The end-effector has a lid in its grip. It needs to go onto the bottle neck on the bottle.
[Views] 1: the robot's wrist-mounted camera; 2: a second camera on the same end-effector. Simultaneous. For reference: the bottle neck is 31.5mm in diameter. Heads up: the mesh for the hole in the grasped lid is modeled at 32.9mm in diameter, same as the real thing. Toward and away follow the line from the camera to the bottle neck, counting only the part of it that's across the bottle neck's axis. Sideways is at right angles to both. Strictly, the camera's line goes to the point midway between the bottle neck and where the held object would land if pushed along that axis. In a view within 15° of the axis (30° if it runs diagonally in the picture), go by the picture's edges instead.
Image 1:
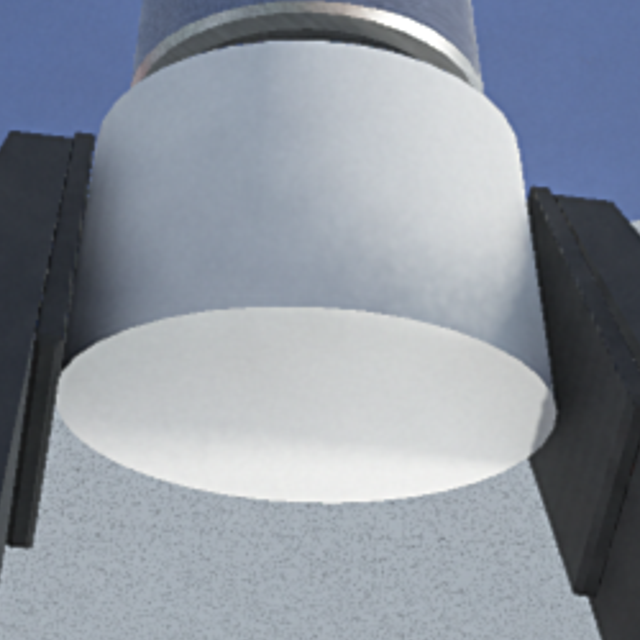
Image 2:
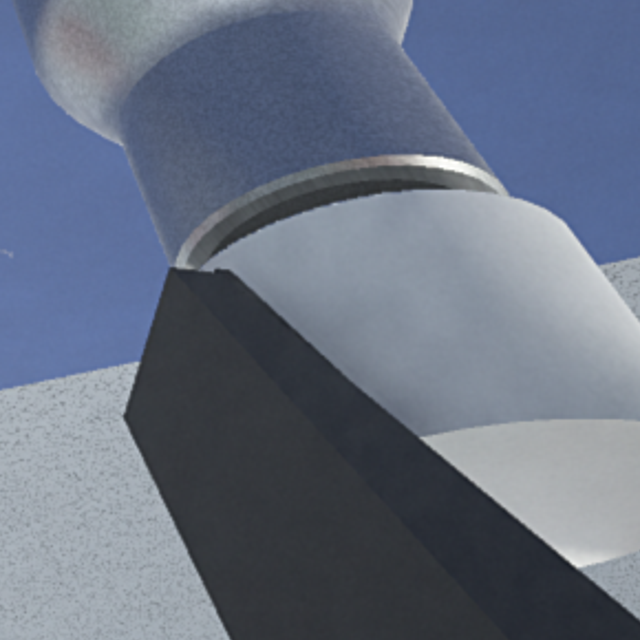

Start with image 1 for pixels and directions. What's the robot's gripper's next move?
It's lined up and straight, so slide it straight on.
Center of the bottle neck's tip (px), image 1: (305, 116)
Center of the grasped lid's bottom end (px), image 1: (305, 163)
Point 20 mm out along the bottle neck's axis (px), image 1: (305, 352)
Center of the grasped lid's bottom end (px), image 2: (362, 295)
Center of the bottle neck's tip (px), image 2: (339, 254)
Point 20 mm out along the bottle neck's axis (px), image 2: (450, 458)
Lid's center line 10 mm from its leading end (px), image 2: (415, 396)
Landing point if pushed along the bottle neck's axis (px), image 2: (339, 254)
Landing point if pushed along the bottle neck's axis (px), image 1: (305, 116)
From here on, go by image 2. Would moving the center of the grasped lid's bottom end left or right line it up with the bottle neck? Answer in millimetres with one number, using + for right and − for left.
0.0
